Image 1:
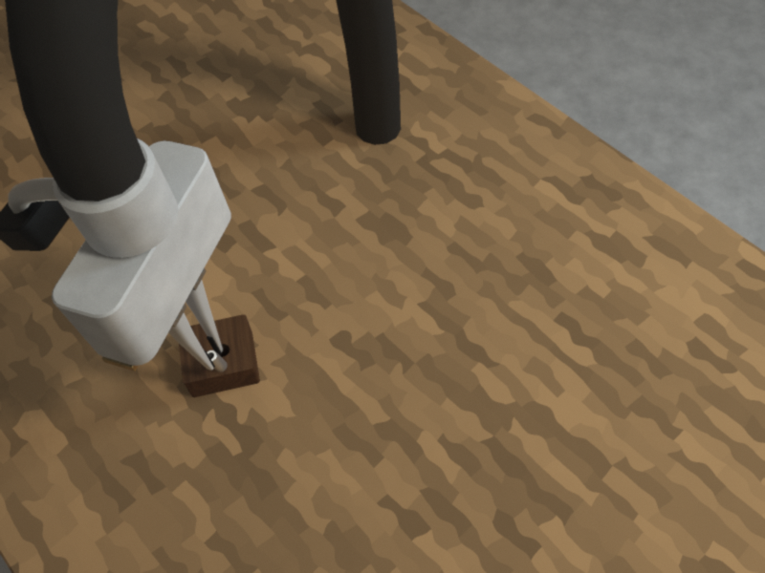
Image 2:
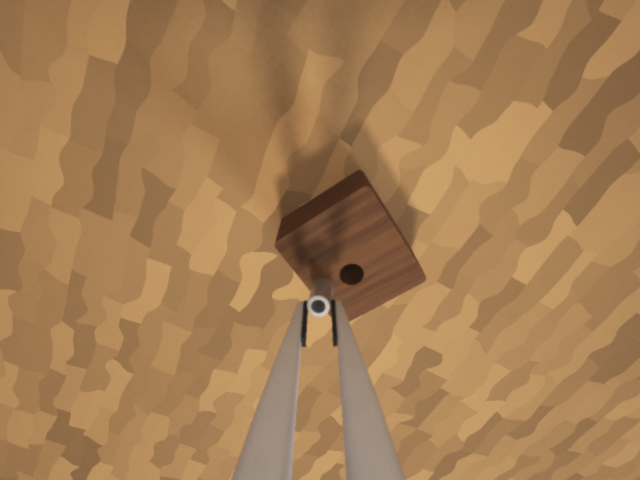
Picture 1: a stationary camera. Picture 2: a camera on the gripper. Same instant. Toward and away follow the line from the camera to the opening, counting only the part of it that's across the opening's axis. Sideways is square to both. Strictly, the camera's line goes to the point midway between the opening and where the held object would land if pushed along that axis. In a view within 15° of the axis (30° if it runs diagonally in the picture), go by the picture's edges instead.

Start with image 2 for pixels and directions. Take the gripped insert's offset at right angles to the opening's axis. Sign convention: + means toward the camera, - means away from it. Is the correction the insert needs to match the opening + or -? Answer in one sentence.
The correction is +.
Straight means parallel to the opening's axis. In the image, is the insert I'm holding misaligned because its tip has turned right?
Yes
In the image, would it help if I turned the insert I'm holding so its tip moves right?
No
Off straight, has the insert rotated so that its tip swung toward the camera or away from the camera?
Away from the camera
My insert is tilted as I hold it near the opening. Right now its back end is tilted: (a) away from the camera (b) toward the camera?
b
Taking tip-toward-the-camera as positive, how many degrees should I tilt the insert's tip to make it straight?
10 degrees
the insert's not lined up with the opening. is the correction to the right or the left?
to the right
